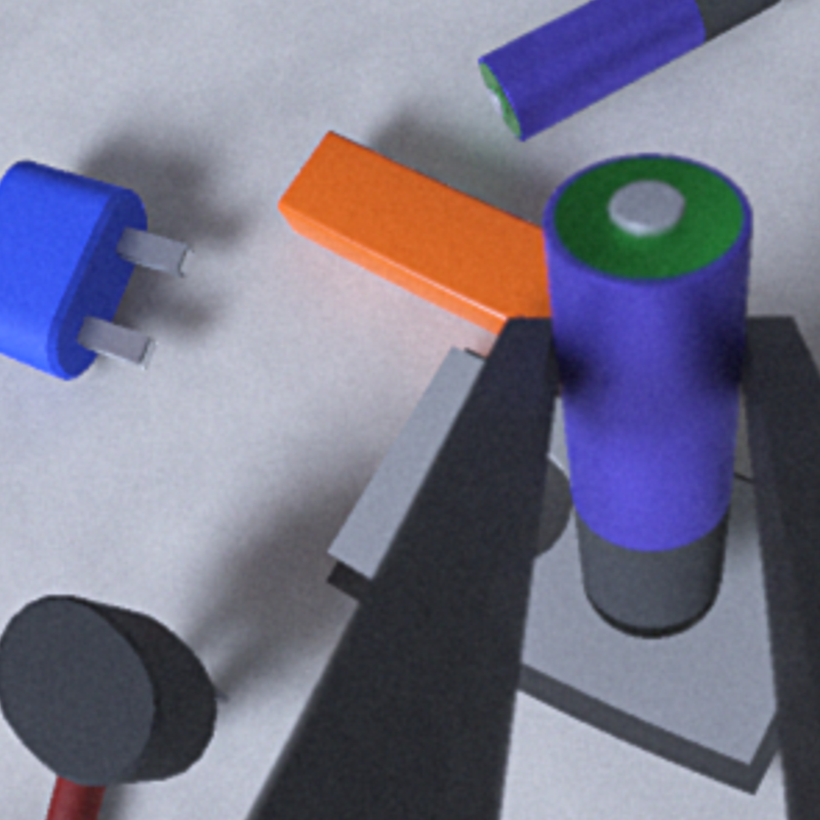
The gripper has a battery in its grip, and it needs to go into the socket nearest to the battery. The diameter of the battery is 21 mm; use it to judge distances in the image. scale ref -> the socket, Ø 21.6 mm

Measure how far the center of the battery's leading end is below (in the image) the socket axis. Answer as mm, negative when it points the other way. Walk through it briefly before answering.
Lower end at (652,567), socket at (652,572)
Gap along the axis ≈ 5.5 mm
Pushed straight in, it lands at (652,571)
Its miss has a component of 0.7 px up in the image
Scale that way ≈ 6.22 px/mm
Offset = 0.7 / 6.22 = 0.1 mm
Final answer: -0.1
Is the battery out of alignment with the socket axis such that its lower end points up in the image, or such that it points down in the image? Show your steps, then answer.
Lower end at (652,567)
50 mm back along its center line: (649,348)
If it were straight, that would be at (648,516)
The difference has a component of 177.5 px up in the image
At about 8.91 px/mm, that's 177.5 / 8.91 = 19.9 mm
Its tail end leans asin(19.9 / 50) = 23° that way, so its lower end points down in the image
Final answer: Down
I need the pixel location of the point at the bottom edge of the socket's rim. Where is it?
(652,639)
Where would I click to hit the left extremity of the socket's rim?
(581,571)
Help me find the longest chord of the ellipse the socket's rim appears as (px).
141 px
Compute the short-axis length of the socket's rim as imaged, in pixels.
133 px
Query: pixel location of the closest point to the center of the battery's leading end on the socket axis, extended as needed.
(652,568)
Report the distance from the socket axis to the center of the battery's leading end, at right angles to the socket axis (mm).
0.1 mm
